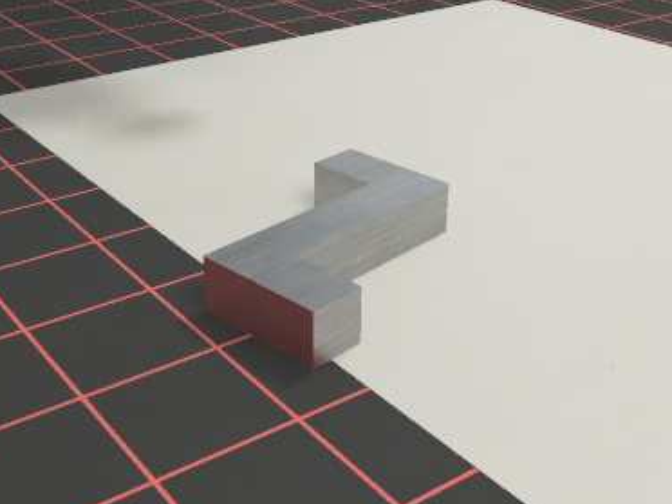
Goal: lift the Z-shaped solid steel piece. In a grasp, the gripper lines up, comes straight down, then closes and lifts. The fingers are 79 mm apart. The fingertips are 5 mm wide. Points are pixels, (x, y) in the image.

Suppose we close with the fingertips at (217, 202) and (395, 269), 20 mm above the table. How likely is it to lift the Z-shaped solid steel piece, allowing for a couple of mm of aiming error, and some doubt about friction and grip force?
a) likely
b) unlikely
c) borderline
c
